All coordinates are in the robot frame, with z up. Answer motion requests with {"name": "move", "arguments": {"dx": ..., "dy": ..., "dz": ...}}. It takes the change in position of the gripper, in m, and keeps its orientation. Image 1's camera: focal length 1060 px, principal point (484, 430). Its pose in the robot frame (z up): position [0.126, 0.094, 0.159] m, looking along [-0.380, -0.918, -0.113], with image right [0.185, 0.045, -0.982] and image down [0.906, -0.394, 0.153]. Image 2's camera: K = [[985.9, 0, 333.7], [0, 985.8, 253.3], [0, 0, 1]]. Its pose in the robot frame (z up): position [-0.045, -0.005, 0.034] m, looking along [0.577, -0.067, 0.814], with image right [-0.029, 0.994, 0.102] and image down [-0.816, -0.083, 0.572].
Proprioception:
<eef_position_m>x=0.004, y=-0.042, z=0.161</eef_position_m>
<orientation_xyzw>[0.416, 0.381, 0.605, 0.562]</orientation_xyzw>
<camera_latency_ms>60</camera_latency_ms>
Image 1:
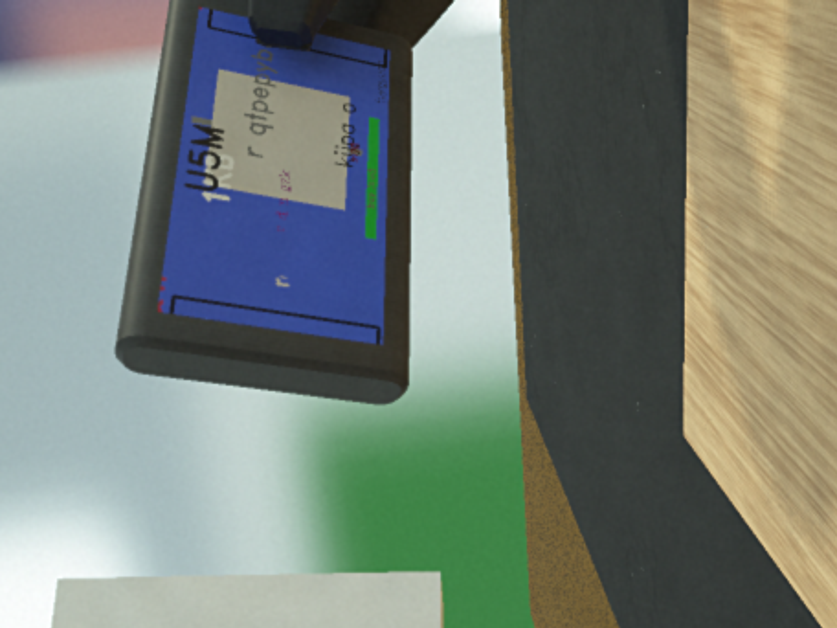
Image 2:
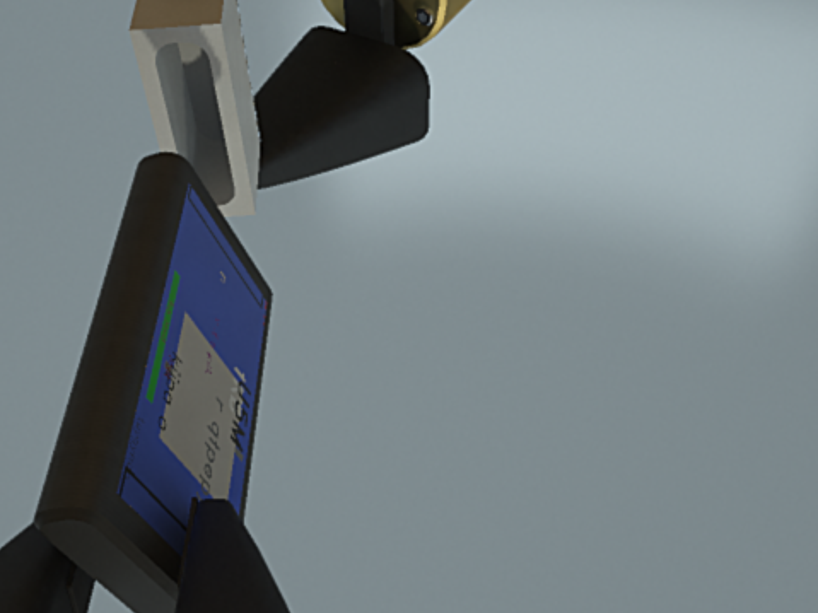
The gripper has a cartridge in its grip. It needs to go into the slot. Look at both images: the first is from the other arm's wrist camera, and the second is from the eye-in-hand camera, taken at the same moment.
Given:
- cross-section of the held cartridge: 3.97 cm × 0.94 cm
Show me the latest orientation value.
[0.416, 0.381, 0.605, 0.562]

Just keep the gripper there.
{"name": "move", "arguments": {"dx": 0.000, "dy": 0.000, "dz": 0.000}}

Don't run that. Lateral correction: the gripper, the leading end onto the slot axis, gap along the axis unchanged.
{"name": "move", "arguments": {"dx": 0.000, "dy": -0.005, "dz": 0.000}}
